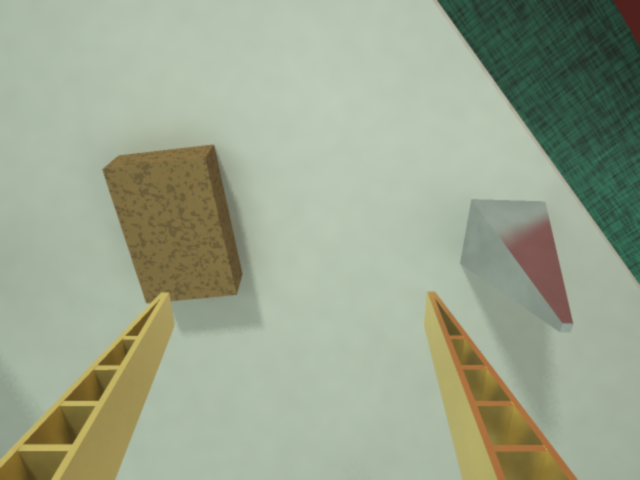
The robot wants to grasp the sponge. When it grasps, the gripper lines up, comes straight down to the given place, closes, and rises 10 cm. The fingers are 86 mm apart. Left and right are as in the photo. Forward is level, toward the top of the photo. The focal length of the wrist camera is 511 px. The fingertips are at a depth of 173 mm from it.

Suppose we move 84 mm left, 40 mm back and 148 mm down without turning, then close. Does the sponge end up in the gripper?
Yes.
